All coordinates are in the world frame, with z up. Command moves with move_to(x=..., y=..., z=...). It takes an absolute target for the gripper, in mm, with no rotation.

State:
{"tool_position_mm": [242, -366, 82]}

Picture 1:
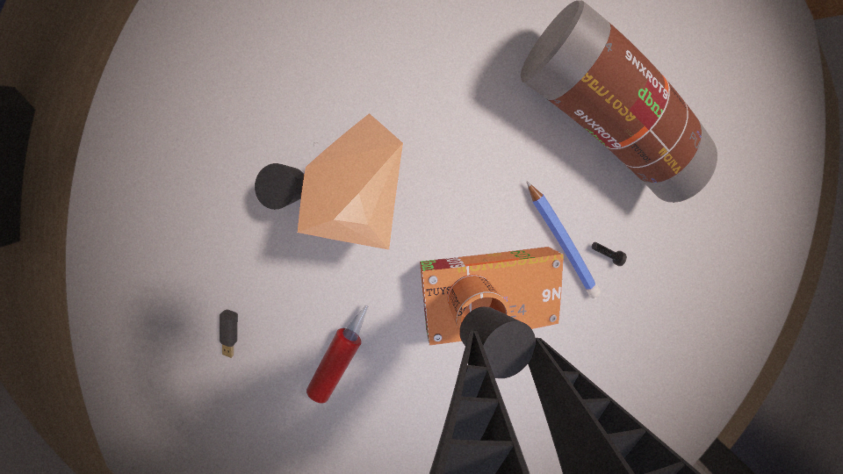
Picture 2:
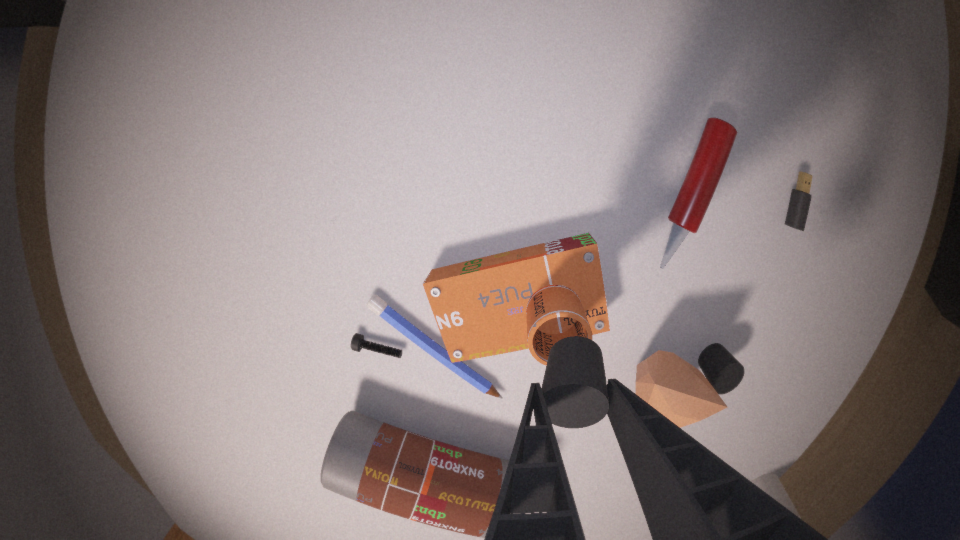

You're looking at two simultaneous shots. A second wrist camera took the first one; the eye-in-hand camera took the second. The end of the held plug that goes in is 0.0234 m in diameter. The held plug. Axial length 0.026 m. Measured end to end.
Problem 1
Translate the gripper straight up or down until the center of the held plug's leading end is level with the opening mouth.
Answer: move_to(x=242, y=-366, z=71)
